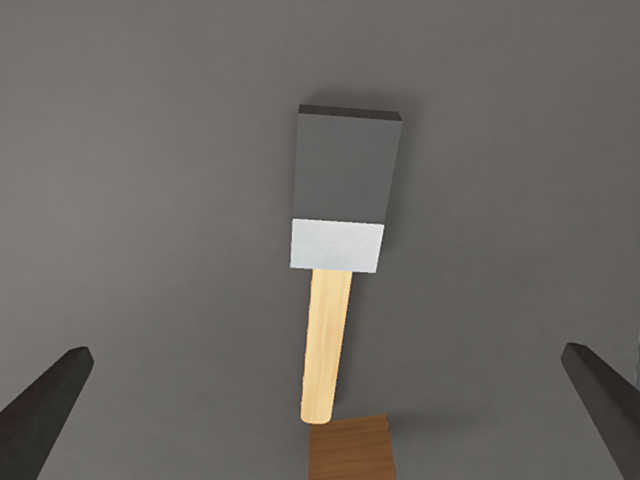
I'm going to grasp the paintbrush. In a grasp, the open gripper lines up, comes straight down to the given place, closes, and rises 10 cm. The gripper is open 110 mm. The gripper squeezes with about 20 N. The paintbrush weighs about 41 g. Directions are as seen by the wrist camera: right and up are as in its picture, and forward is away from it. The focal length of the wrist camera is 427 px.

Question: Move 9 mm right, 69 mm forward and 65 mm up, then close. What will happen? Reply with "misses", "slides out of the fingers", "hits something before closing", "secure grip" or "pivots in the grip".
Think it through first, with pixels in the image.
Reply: Open fingertips: (207, 142) and (486, 139)
Their height above the table: 8 mm
Way in: clear.
The fingers overlap it by 4 mm from their tips.
Width at the pads: 39 mm
Once gripped, the pads press on it about 5° from head-on.
Weight: about 41 g
Center of mass: (331, 273), 68 mm horizontally from the middle of where it's gripped
The pads can hold that.
Answer: secure grip

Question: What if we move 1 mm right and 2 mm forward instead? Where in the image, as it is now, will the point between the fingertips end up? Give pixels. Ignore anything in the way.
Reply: (328, 350)

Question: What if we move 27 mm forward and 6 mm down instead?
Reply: (324, 347)

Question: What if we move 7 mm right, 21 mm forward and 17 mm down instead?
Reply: (350, 392)

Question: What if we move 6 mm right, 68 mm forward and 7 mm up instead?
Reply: (340, 288)

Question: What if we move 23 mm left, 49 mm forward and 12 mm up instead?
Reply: (256, 282)

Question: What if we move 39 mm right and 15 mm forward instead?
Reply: (469, 337)

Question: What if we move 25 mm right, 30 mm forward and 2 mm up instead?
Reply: (407, 318)

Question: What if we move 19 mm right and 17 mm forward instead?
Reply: (396, 336)
